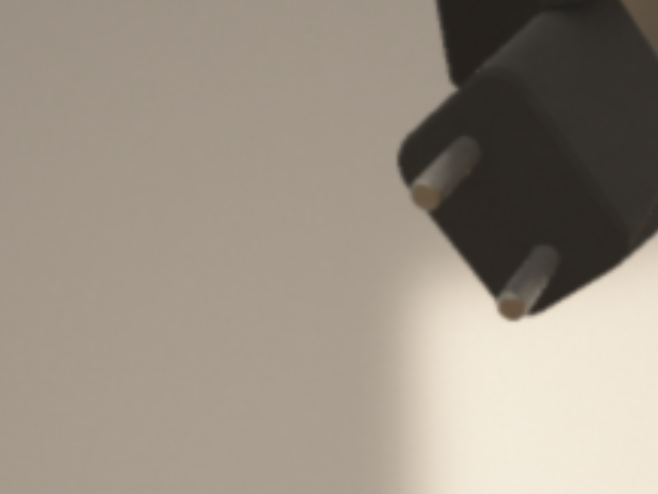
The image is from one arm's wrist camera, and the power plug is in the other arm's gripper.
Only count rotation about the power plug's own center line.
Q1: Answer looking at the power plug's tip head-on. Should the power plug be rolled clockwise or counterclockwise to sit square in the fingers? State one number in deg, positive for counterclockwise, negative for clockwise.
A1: -31
